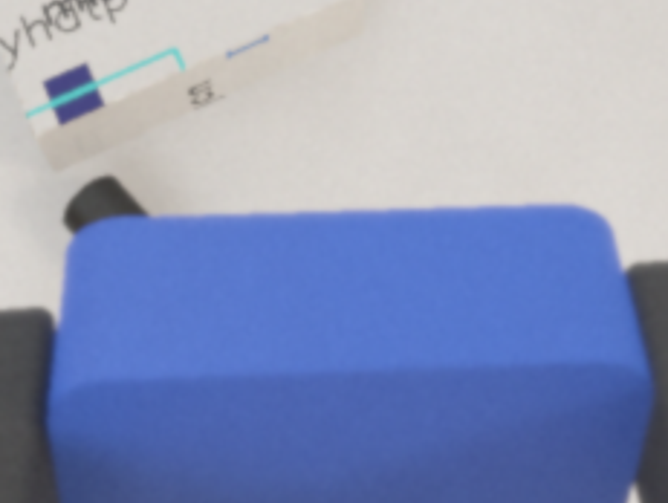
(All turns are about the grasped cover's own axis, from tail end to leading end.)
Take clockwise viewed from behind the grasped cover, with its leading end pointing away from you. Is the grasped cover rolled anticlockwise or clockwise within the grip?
clockwise

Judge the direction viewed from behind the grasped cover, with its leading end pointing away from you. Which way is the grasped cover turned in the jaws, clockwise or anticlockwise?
clockwise

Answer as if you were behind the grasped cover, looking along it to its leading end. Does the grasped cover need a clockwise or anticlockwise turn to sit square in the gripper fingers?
anticlockwise
